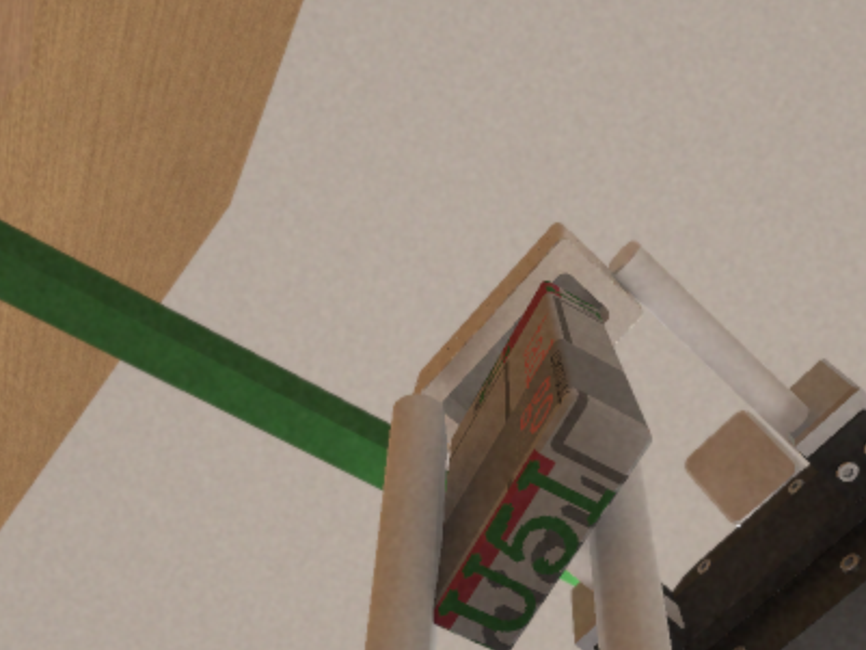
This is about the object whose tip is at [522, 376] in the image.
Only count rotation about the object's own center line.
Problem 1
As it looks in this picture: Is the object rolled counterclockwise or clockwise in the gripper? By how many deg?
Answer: Clockwise, 30°
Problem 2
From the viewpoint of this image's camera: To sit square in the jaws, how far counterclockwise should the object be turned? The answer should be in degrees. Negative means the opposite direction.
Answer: 30
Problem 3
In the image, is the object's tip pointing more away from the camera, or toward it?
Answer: Away
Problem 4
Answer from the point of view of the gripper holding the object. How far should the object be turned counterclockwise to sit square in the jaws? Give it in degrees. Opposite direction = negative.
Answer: 30
